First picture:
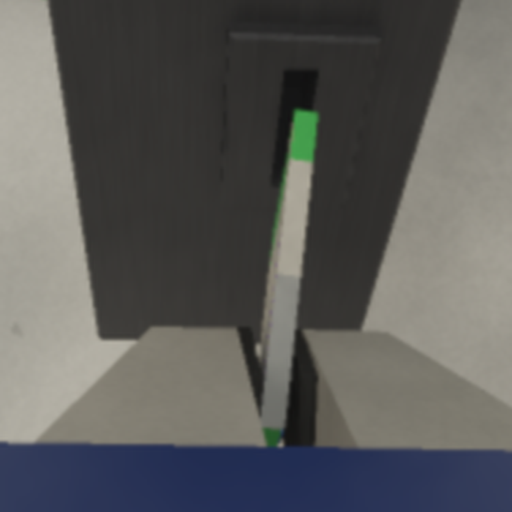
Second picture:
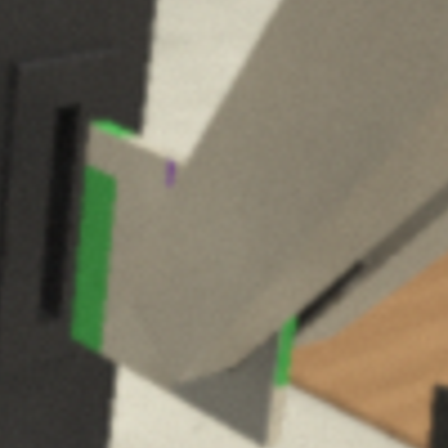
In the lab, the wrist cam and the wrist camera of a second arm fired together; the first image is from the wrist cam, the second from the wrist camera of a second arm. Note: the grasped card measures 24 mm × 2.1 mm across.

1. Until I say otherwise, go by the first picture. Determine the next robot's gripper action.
Swing the grasped card's back end 5° right and 3° away from the camera, pivoting on its leading end. Then guide it straight in.
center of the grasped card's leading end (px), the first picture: [294, 172]
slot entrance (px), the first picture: [292, 132]
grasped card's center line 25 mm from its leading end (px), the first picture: [269, 401]
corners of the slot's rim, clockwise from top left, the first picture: [284, 68], [319, 70], [300, 188], [270, 187]
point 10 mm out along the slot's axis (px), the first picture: [292, 220]
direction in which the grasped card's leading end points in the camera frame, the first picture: [0.11, -0.89, 0.45]
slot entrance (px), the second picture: [58, 216]
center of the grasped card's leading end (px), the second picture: [87, 230]
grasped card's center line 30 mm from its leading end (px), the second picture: [273, 325]
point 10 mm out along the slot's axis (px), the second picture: [120, 247]
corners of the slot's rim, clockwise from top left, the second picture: [56, 108], [80, 103], [60, 319], [37, 325]
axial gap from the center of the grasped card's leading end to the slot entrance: 4.5 mm
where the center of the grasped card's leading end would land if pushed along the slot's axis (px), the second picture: [59, 216]
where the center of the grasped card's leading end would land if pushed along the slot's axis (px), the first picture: [294, 133]
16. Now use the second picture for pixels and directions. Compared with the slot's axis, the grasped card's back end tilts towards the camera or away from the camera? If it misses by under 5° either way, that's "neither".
towards
